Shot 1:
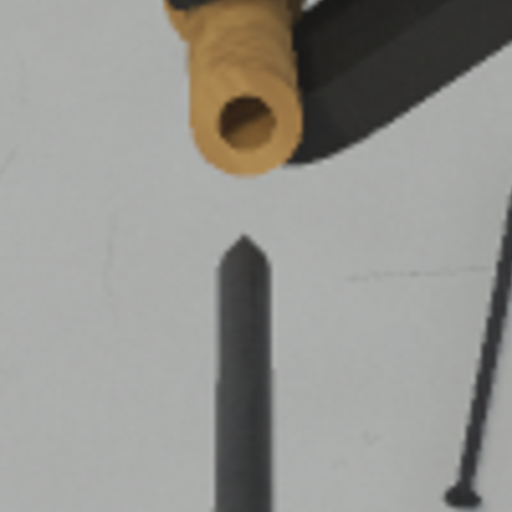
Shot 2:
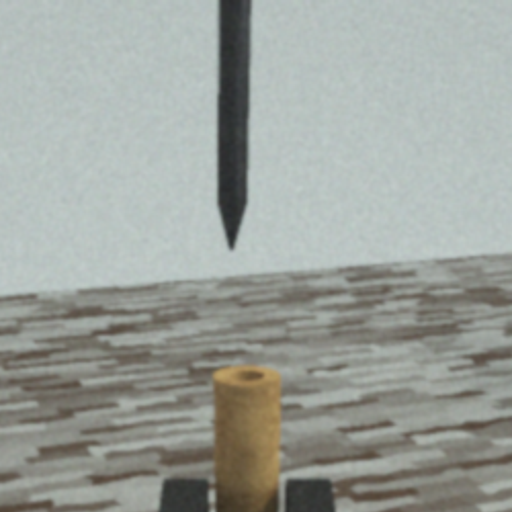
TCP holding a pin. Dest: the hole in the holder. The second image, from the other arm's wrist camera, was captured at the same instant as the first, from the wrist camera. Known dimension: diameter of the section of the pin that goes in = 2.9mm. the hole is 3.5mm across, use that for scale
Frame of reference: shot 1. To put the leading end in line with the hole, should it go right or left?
Right
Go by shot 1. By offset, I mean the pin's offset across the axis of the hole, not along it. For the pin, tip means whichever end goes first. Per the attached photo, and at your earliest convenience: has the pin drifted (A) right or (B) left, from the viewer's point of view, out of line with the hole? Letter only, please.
B
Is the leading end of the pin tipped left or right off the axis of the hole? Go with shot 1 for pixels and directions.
Right
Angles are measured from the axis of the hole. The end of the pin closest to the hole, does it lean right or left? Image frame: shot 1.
It leans right.
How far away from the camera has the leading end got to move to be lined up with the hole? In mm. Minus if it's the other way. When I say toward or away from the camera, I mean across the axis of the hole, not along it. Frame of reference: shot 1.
-2.1
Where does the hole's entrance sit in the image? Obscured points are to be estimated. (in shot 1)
[246, 123]
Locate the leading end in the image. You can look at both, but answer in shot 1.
[244, 237]
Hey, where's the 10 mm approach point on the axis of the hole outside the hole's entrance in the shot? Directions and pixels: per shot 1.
[252, 188]
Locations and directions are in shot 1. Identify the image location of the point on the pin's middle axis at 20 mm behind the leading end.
[244, 395]
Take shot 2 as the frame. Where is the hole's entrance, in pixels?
[247, 375]
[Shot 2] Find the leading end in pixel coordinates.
[231, 250]
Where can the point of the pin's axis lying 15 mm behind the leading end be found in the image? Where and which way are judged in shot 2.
[233, 81]
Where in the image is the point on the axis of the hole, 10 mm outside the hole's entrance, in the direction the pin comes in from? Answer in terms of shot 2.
[247, 274]
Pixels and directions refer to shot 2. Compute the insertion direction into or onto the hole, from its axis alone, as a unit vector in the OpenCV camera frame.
[0.00, 0.90, 0.43]
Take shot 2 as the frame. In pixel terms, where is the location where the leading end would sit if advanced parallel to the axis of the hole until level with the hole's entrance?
[232, 370]
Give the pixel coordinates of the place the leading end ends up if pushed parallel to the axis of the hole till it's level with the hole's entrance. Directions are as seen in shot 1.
[238, 157]
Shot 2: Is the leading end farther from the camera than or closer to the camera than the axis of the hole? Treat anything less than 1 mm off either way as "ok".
Farther
